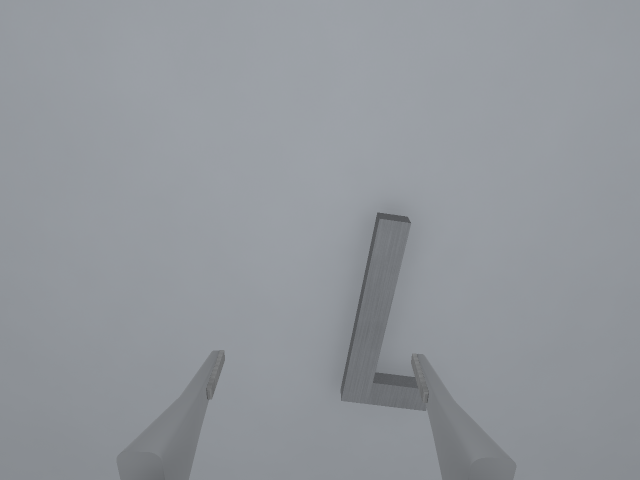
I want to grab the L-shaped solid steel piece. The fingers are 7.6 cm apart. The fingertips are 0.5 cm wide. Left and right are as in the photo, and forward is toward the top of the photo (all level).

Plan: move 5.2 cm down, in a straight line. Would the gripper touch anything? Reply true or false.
false
